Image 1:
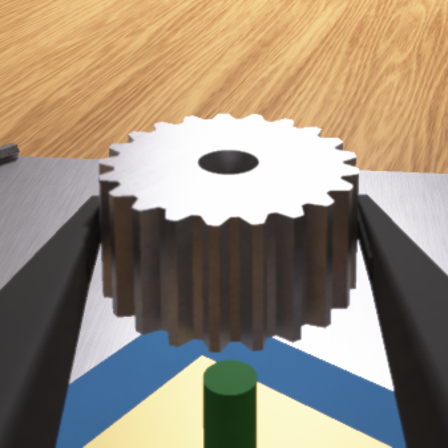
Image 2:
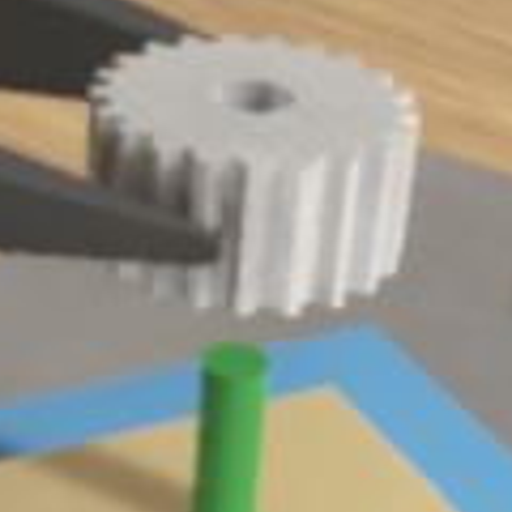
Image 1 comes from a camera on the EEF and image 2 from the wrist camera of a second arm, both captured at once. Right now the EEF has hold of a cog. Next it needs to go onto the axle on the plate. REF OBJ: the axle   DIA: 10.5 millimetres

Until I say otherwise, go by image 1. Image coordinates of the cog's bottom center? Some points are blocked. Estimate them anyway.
(229, 275)
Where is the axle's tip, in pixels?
(229, 377)
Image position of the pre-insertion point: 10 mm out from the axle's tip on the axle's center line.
(229, 329)
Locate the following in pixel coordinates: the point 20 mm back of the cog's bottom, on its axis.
(228, 174)
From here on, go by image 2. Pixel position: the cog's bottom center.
(242, 234)
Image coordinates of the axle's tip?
(236, 360)
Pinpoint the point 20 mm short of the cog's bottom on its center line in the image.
(252, 112)
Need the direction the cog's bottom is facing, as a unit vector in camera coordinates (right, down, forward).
[-0.04, 0.88, 0.48]
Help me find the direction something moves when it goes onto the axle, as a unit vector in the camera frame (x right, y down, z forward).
[-0.04, 0.88, 0.48]
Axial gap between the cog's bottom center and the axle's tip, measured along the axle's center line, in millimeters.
21.9 mm
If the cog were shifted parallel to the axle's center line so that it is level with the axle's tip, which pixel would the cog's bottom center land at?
(231, 358)
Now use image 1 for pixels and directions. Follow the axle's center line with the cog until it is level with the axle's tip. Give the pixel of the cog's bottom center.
(229, 379)
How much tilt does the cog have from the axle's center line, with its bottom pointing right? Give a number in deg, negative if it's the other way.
0
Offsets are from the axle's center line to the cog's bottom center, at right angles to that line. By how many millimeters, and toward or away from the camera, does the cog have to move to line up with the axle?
0.8 mm away from the camera.
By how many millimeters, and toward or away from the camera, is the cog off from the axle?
0.8 mm toward the camera.
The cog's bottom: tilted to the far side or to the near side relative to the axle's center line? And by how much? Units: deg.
0°
